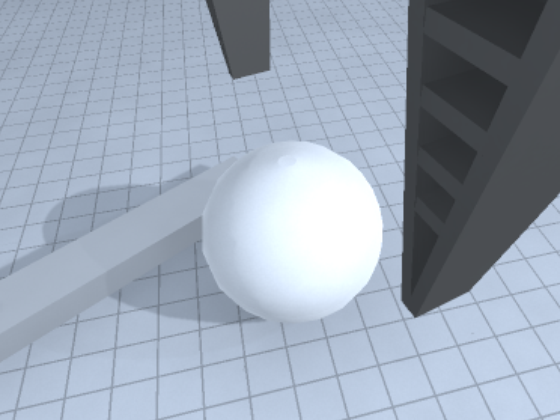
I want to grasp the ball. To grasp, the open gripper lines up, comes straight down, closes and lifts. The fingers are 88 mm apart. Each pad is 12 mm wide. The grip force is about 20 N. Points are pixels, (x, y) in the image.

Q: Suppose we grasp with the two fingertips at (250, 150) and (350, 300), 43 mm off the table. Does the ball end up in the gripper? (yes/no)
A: yes
